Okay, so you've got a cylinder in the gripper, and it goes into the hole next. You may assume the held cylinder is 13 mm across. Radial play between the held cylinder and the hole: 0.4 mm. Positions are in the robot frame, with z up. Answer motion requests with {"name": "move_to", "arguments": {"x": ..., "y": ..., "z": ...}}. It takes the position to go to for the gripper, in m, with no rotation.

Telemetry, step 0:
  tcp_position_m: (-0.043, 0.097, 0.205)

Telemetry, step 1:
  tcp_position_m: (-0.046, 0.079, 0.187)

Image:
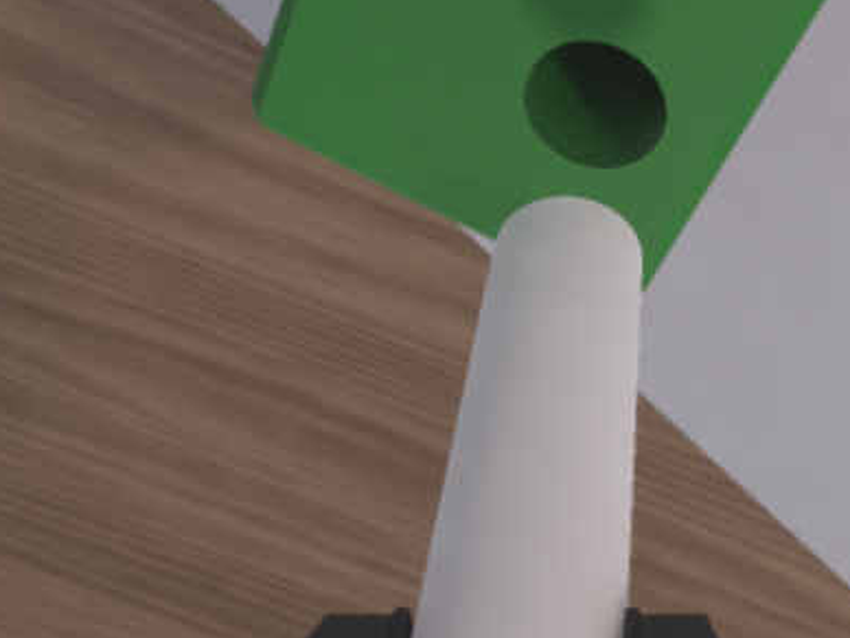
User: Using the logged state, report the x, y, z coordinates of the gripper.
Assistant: (-0.046, 0.079, 0.187)
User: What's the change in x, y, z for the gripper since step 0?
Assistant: (-0.003, -0.018, -0.018)
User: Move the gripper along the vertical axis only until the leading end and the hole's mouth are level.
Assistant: {"name": "move_to", "arguments": {"x": -0.046, "y": 0.079, "z": 0.175}}
